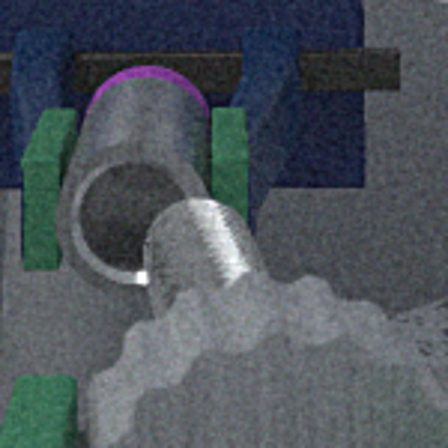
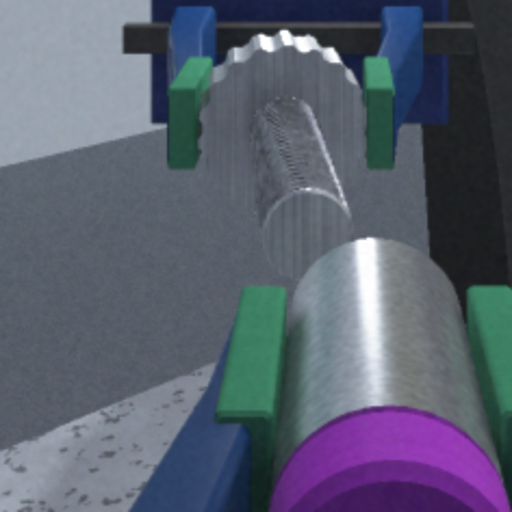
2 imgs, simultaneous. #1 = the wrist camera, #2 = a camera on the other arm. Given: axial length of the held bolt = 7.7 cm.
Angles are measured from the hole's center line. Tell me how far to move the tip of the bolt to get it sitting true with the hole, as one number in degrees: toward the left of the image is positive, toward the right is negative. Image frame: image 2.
7°
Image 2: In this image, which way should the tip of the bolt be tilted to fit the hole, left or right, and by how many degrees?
Left, 7 degrees
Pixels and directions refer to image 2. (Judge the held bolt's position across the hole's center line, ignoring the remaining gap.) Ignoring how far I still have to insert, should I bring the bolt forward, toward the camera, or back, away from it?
I should bring it back.
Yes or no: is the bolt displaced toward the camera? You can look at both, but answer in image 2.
Yes
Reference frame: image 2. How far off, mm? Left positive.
10.3 mm
